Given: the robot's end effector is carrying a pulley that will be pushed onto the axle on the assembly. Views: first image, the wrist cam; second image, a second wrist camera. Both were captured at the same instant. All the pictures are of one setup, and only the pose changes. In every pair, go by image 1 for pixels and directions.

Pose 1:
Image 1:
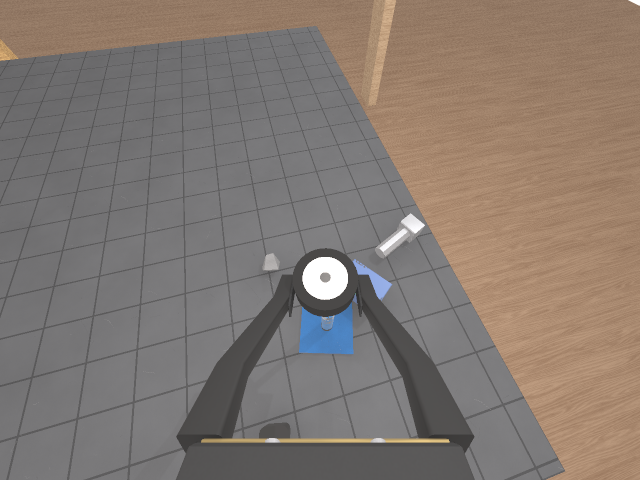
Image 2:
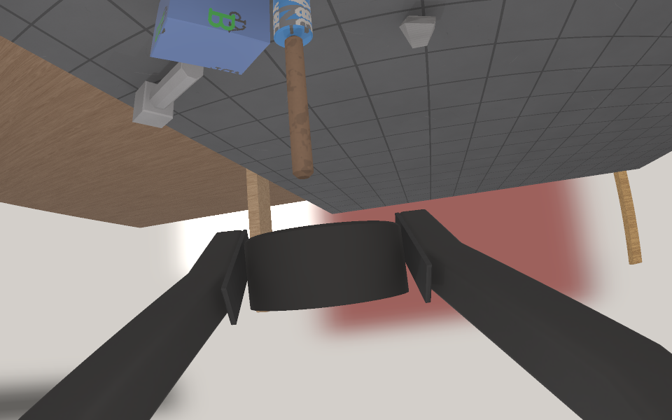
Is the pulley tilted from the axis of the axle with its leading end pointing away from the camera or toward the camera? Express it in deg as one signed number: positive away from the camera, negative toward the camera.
0
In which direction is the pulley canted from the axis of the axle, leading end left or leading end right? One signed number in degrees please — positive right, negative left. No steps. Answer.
+1
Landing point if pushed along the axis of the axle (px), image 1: (325, 293)

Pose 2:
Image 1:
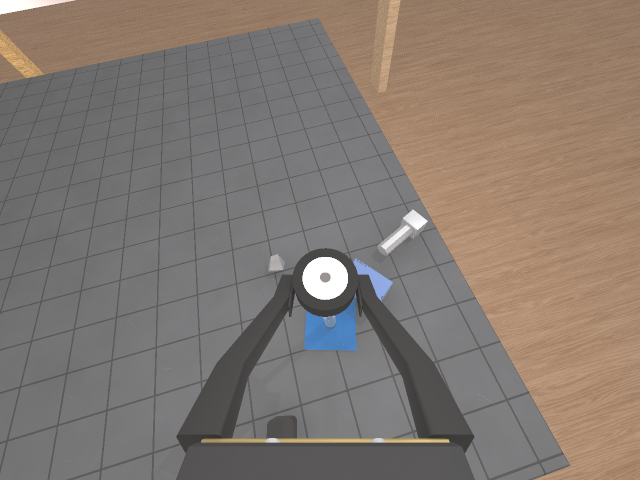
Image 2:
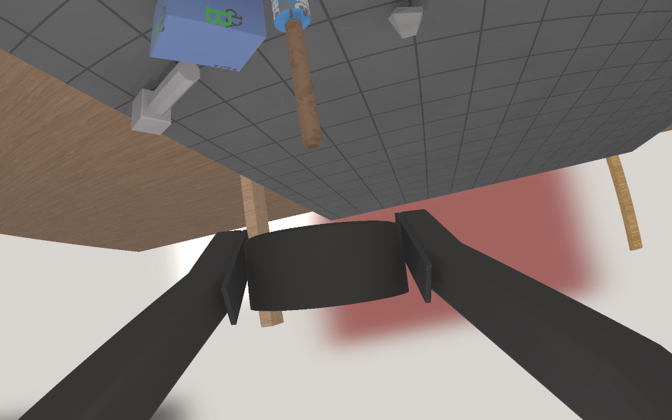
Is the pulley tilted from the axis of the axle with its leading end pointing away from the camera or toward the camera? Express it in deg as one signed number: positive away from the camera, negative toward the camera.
-1
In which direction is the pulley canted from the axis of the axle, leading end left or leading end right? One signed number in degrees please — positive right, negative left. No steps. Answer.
-4
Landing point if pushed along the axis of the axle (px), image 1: (327, 296)

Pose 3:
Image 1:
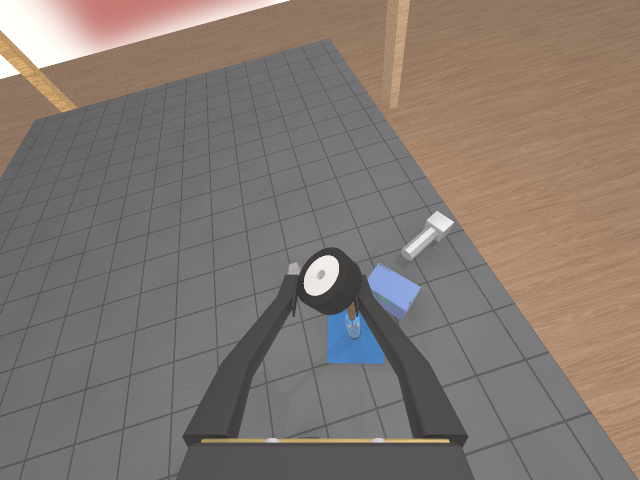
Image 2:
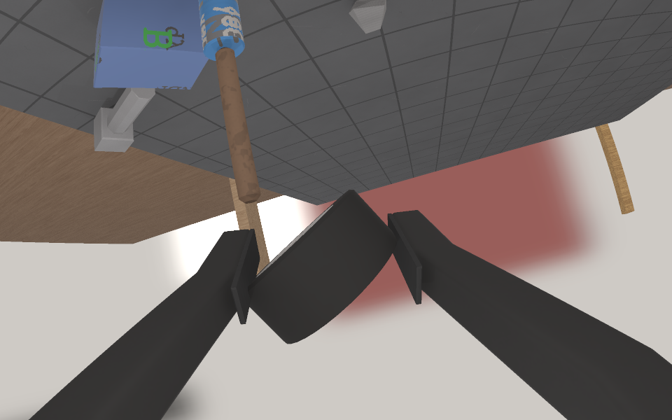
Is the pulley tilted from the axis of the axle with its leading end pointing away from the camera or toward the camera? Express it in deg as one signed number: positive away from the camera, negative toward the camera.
-14
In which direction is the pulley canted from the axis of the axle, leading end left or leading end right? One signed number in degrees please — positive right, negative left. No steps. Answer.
+28
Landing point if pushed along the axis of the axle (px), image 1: (337, 292)

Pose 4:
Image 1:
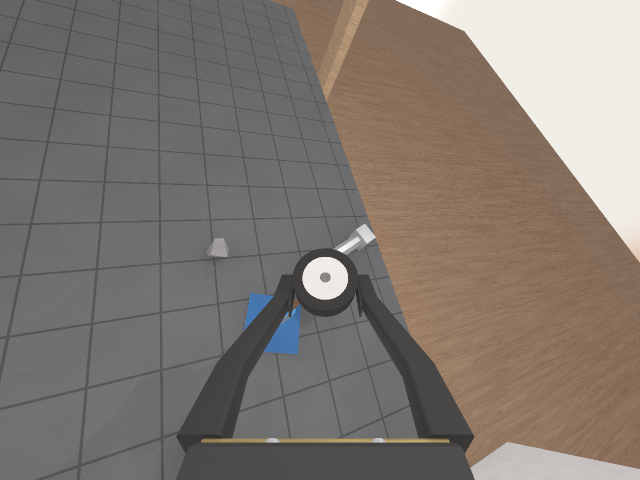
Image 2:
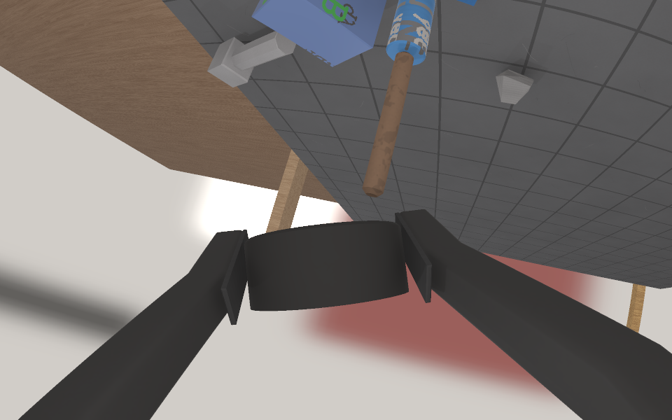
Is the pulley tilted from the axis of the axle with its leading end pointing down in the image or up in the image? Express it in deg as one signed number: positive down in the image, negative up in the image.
+1
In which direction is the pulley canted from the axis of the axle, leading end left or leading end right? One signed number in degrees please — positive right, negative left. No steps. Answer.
+22
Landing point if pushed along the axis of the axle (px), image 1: (318, 292)

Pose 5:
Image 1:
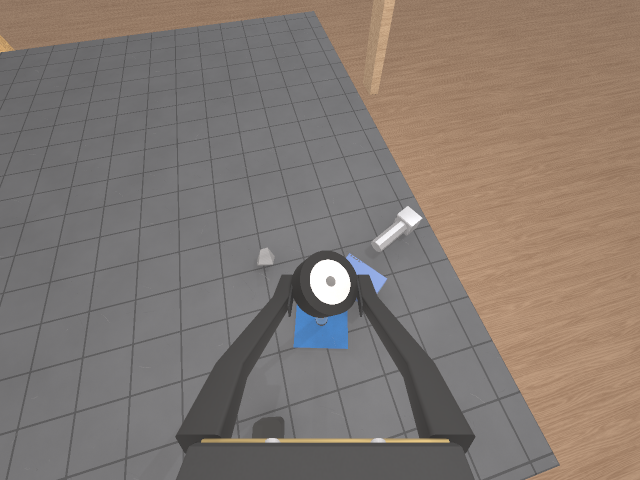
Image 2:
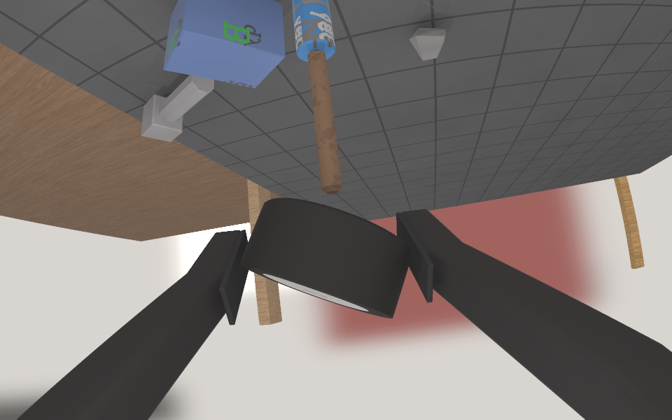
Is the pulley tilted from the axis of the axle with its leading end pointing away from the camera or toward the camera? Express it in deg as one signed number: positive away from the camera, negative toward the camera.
+7
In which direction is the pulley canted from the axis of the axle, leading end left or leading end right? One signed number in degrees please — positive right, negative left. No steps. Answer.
-25
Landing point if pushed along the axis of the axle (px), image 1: (319, 291)
